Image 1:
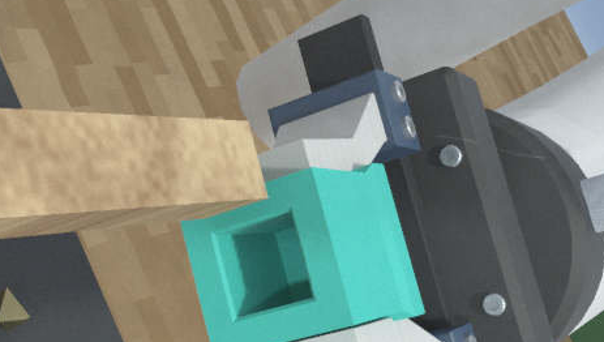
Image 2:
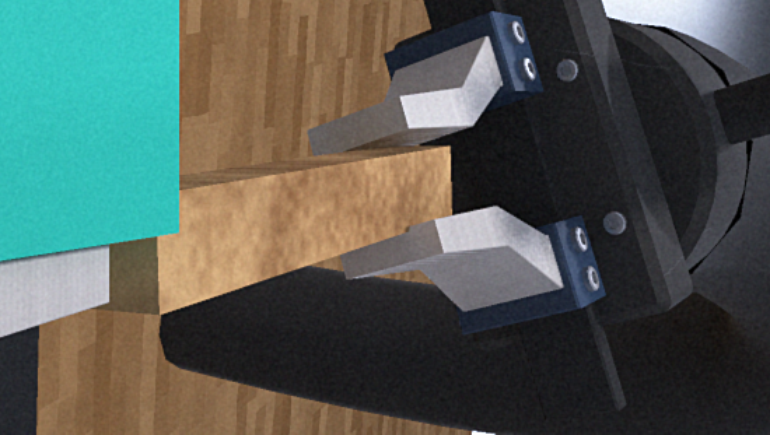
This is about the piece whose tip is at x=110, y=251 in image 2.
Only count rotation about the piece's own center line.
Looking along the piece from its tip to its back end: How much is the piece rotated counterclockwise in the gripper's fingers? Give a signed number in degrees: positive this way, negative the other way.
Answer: -17
